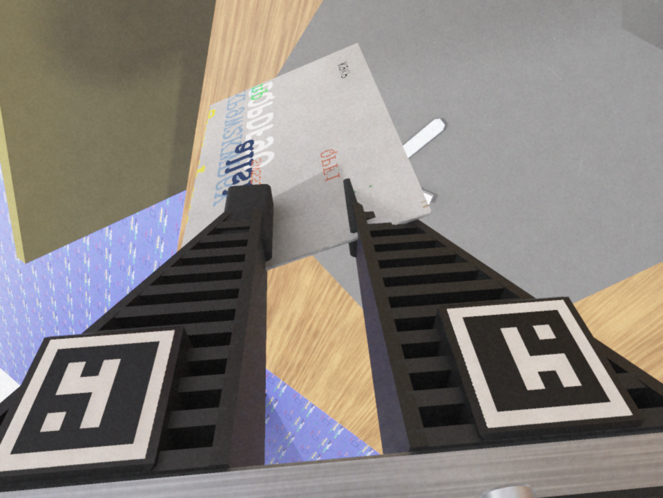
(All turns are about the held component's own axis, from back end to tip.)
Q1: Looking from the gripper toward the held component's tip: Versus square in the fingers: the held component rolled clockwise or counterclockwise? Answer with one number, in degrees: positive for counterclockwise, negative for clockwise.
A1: 19

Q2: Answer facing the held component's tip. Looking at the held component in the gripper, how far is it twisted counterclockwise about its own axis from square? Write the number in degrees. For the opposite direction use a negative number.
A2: -19

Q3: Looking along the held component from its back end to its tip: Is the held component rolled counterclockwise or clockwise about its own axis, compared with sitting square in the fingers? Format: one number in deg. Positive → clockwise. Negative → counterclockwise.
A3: -19

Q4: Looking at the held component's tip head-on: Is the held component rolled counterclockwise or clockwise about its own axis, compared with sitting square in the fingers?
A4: clockwise
